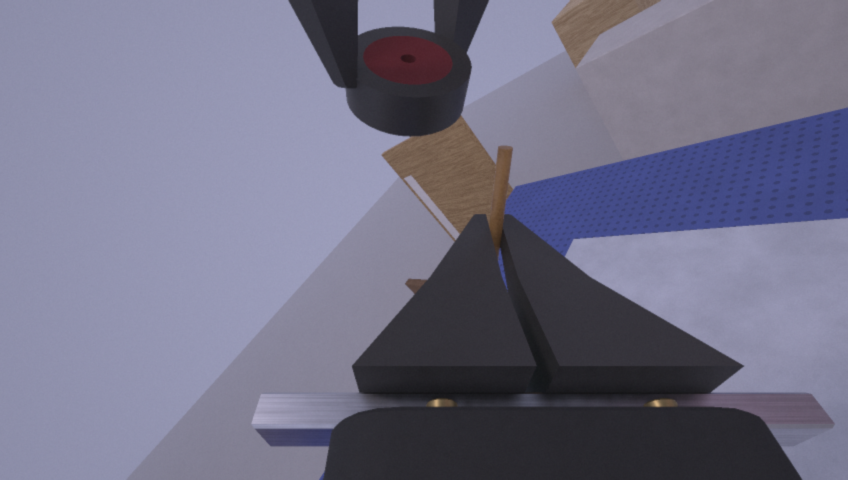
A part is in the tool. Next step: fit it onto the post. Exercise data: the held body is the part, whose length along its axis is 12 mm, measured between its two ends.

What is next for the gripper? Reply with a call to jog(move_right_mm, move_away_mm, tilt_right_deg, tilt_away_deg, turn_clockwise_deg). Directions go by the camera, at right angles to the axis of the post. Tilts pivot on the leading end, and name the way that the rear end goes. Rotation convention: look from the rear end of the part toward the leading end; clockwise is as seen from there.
jog(26.8, -17.3, -7, 26, 0)
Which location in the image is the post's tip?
[505, 147]
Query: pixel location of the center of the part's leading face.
[405, 100]
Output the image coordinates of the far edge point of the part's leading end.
[414, 69]
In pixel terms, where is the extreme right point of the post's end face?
[513, 147]
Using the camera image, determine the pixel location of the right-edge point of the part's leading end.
[462, 107]
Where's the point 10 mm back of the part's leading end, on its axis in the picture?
[407, 65]
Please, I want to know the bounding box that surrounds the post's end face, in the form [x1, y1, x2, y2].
[497, 145, 513, 149]
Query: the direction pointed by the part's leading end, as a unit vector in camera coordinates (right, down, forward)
[-0.10, 0.56, 0.82]
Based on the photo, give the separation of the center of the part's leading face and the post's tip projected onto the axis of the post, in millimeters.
8.1 mm
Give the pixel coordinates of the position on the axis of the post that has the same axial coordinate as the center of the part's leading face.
[509, 112]
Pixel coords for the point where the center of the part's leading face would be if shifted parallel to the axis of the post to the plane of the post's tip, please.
[406, 129]
